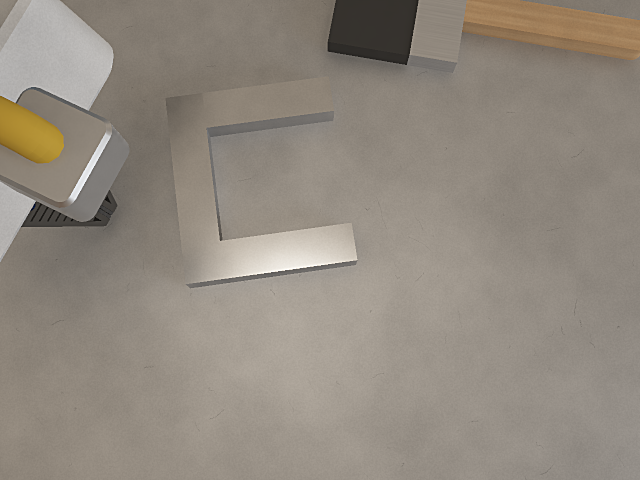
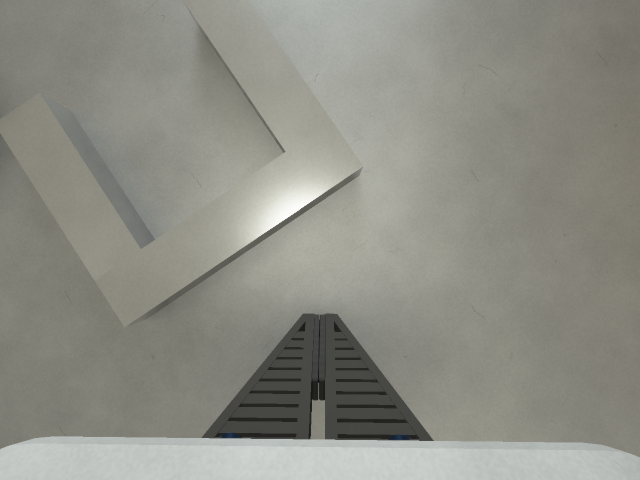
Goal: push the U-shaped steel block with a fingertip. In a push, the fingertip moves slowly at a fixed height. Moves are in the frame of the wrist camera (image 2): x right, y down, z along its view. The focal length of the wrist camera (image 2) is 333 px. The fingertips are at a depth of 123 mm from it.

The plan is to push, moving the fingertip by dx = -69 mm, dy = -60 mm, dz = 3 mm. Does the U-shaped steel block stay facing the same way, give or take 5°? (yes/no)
no

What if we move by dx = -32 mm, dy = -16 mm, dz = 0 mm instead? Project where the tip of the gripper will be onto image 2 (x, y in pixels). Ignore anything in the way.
(234, 279)

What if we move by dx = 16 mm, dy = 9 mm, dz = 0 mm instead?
(362, 346)
